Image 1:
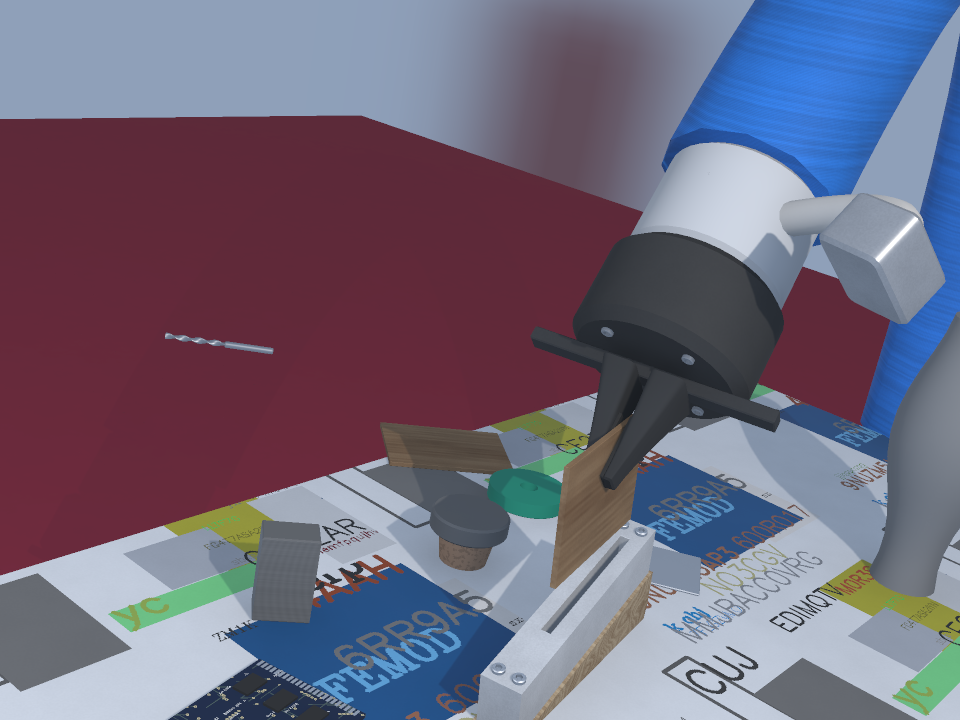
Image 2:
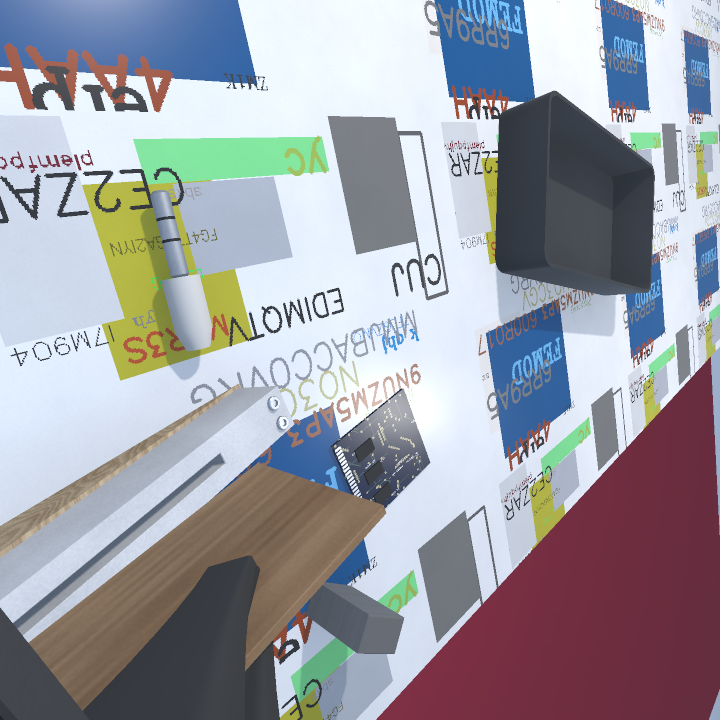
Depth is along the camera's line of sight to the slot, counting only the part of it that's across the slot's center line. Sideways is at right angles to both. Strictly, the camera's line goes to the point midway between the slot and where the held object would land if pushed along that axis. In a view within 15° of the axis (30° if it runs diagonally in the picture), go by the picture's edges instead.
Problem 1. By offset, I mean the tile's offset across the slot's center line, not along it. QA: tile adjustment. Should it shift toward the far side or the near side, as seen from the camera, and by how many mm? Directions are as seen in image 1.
Near side, 0.6 mm
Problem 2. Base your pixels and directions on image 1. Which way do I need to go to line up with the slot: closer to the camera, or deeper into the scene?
Closer to the camera.
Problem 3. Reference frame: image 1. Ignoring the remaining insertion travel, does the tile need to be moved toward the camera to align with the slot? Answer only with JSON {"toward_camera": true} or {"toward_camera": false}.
{"toward_camera": true}
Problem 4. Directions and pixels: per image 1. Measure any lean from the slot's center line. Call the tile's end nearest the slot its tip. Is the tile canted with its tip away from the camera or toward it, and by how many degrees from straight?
Tip toward the camera, 9°
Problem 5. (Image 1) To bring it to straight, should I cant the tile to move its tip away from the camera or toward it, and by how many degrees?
Tip away from the camera, 9°
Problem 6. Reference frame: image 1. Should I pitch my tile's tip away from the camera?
Yes.
